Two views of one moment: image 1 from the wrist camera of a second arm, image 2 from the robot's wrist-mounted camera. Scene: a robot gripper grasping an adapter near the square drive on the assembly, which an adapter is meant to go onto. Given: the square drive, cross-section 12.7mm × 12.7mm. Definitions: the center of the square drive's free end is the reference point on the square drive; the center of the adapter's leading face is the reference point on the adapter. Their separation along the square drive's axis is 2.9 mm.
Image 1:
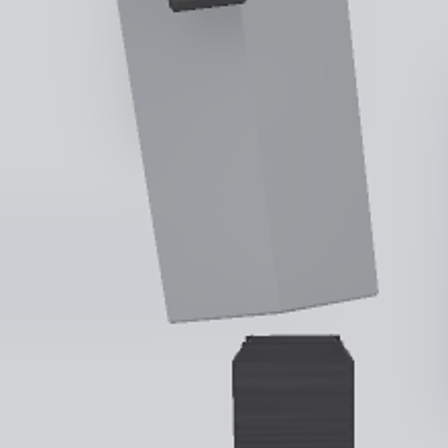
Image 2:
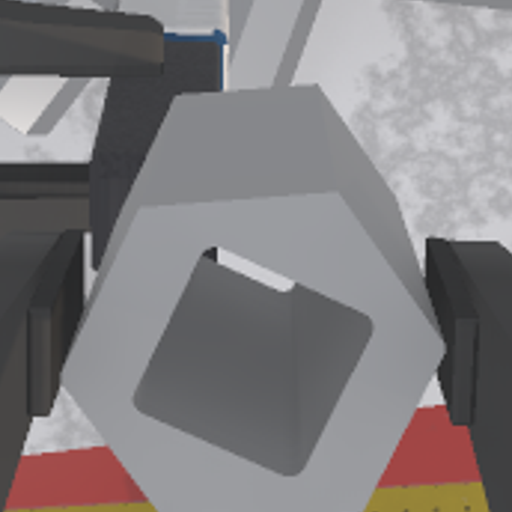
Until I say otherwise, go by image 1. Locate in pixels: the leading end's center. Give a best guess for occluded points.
(269, 306)

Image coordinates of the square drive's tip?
(292, 338)

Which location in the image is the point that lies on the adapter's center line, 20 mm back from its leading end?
(244, 123)

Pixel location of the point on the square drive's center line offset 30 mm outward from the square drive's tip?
(288, 36)

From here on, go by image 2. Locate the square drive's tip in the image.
(153, 221)

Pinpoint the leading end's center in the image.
(256, 208)

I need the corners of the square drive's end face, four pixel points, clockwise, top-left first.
(99, 169), (207, 172), (205, 271), (99, 269)

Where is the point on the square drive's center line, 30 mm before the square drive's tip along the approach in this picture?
(137, 353)

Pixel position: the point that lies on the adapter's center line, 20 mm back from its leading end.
(255, 264)

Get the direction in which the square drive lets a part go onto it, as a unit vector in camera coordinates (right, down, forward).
[-0.04, -0.30, 0.95]

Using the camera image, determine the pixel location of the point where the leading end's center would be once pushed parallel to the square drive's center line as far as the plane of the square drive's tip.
(256, 197)

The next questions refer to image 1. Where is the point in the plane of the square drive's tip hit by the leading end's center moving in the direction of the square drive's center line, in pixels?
(269, 331)

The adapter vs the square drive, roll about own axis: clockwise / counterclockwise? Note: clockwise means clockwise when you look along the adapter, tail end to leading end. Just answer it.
clockwise

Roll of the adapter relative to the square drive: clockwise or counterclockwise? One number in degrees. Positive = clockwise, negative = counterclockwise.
24

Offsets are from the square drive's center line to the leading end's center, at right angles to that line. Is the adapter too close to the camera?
No.

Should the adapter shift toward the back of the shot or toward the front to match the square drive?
Toward the front

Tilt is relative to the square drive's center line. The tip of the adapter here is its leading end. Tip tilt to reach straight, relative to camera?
2° toward the camera.

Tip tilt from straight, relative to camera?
2° away from the camera.

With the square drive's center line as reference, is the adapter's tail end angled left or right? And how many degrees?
7° left

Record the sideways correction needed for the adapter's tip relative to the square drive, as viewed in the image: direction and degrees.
Left, 7°

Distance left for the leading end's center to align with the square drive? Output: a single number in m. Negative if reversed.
-0.0026

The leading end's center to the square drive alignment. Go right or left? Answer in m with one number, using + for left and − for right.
-0.0026

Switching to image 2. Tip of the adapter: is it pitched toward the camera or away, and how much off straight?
Away, 7°

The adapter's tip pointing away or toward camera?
away
